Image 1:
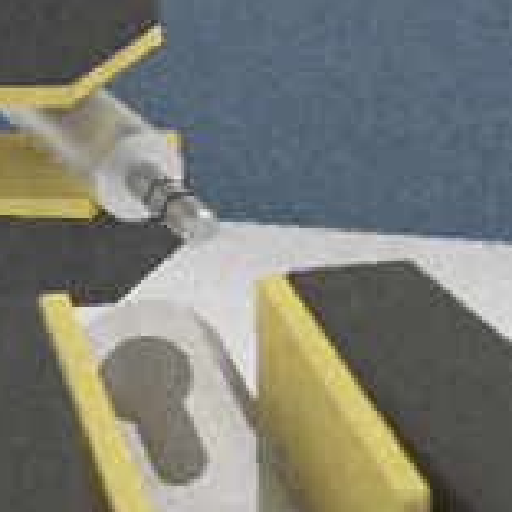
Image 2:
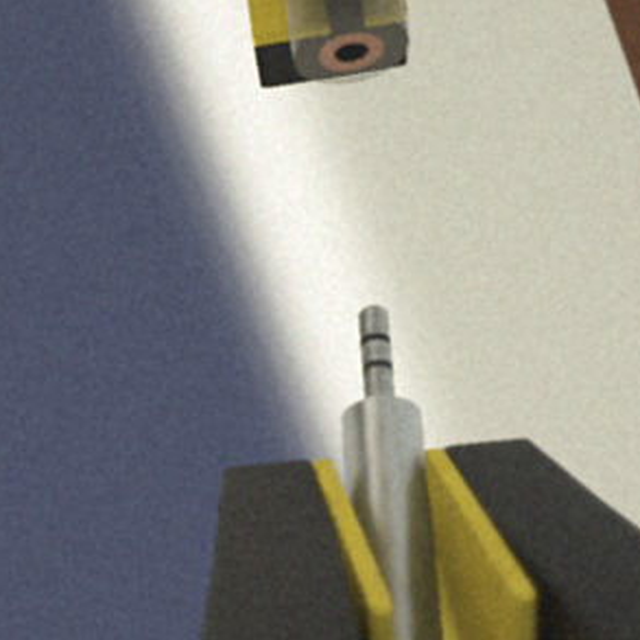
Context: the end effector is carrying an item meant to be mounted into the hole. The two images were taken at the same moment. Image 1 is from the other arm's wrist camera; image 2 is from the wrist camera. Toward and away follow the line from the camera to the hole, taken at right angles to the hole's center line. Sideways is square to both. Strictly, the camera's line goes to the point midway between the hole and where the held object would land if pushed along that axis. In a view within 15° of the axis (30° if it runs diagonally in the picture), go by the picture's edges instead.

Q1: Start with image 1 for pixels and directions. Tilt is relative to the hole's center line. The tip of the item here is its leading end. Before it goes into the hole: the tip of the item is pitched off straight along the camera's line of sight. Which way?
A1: Away from the lens

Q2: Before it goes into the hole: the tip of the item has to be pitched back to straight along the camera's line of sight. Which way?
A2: Toward the lens

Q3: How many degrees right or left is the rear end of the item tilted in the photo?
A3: 10.6° left.

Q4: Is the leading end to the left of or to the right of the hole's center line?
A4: Right

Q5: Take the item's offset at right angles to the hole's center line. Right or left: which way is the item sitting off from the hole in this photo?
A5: right

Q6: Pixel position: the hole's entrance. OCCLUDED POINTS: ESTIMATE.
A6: (144, 380)

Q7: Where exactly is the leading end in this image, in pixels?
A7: (203, 230)

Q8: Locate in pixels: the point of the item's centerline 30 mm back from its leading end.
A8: (76, 123)

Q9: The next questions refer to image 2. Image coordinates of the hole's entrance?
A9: (351, 52)

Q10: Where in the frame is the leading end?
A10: (372, 310)

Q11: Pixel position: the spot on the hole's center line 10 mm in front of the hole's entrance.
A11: (363, 130)

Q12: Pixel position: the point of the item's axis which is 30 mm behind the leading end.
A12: (392, 550)

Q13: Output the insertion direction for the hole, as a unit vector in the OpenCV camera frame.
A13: [-0.10, -0.95, 0.29]

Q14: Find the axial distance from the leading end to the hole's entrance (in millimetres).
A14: 27.2 mm

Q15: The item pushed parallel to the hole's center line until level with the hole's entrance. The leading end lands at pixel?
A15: (341, 100)

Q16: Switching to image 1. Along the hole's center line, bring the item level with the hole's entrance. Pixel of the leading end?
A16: (275, 349)
